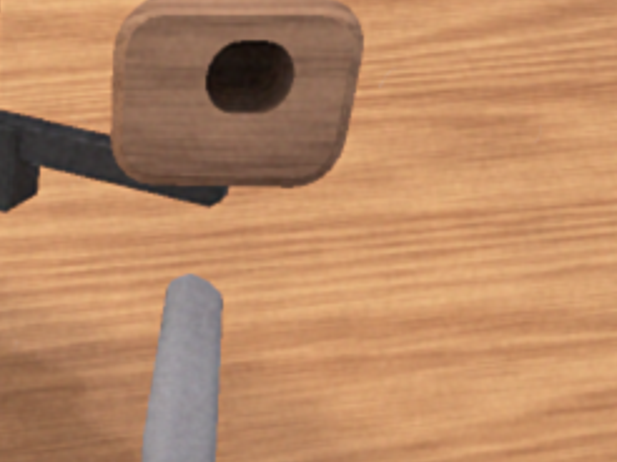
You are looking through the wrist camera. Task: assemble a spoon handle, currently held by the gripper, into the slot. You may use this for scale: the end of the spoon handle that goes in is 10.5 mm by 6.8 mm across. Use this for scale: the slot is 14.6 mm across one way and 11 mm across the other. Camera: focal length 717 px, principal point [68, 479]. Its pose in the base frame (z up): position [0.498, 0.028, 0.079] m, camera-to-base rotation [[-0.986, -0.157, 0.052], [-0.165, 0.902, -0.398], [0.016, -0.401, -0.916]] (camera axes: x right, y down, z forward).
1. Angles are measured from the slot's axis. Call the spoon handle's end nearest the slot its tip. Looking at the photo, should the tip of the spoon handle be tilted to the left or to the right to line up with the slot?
To the left.

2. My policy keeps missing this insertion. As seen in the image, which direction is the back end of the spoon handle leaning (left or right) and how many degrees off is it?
Left, 2 degrees

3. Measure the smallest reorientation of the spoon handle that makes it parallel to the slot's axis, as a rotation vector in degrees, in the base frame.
[9, -1, 1]

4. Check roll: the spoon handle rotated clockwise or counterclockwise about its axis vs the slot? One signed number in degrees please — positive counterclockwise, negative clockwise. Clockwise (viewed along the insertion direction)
-24

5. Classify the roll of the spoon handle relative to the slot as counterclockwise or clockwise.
clockwise

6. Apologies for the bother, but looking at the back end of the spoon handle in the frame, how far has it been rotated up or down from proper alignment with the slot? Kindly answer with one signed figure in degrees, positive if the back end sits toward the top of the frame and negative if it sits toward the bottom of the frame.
-9°

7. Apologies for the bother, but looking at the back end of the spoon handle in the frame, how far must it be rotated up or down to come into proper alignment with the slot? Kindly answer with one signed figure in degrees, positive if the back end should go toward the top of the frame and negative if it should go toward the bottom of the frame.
+9°

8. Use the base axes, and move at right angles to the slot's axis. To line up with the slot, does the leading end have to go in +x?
no

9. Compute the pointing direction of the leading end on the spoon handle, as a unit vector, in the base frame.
[-0.03, -0.93, -0.37]

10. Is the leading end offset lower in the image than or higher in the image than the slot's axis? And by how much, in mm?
lower, 32 mm
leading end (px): [195, 286]
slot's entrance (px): [249, 78]
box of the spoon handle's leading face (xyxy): [178, 273, 212, 299]
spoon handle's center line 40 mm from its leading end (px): [181, 426]
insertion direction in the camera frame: [0.13, -0.58, 0.81]
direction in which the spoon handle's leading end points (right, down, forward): [0.17, -0.69, 0.71]
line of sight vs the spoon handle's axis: 29°
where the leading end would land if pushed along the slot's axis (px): [194, 264]
